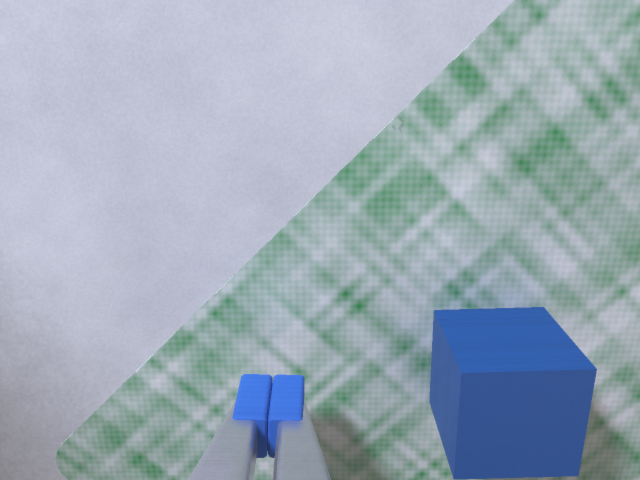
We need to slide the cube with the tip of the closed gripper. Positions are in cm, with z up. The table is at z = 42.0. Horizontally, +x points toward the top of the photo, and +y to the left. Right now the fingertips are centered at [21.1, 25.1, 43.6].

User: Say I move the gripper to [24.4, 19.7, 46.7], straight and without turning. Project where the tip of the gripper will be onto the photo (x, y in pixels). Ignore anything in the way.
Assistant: [511, 347]

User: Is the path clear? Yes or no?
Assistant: Yes
